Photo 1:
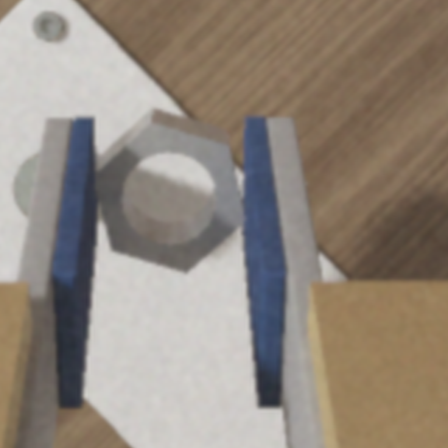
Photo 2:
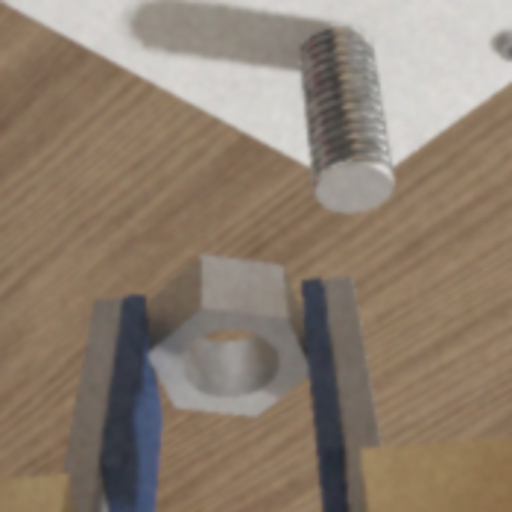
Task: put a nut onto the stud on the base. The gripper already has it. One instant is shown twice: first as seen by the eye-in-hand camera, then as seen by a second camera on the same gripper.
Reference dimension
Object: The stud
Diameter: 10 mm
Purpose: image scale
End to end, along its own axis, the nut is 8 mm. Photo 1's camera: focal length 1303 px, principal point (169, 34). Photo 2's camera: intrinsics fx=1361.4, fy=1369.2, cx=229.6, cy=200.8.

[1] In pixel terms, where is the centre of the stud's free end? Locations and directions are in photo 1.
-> (48, 188)
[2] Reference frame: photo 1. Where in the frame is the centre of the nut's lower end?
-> (169, 179)
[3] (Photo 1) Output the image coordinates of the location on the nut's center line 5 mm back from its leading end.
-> (169, 190)
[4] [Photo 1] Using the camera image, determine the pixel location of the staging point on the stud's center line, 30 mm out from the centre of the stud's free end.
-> (22, 212)
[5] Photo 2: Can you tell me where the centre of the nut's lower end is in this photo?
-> (227, 309)
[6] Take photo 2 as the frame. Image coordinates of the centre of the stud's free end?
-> (354, 189)
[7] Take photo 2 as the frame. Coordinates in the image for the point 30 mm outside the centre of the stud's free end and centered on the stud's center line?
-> (383, 412)
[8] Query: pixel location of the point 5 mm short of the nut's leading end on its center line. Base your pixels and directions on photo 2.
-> (229, 341)
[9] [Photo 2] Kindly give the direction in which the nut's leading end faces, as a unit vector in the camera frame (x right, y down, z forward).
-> [-0.04, -0.65, 0.76]
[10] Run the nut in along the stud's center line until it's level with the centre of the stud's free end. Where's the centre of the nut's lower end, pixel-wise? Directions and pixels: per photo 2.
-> (222, 213)
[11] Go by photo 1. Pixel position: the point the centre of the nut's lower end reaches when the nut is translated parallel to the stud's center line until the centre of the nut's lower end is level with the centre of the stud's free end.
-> (170, 171)
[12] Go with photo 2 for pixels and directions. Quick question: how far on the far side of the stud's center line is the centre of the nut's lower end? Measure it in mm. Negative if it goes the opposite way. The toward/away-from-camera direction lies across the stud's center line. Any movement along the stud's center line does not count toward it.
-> 2
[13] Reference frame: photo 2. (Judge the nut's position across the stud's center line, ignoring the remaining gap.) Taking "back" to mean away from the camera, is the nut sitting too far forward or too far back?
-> too far back
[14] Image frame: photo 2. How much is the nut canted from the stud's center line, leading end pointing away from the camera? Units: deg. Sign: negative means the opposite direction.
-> 11
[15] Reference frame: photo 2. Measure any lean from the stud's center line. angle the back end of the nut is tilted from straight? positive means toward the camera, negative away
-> +11°
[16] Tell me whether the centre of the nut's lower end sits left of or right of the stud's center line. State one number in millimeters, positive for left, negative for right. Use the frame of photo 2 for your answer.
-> 16
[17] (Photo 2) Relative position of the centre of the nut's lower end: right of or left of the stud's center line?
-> Left
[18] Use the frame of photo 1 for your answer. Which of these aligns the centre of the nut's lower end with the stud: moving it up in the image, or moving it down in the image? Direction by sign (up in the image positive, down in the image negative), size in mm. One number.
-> -2
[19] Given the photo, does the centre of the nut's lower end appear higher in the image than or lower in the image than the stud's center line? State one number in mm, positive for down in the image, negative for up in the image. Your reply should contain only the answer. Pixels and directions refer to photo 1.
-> -2
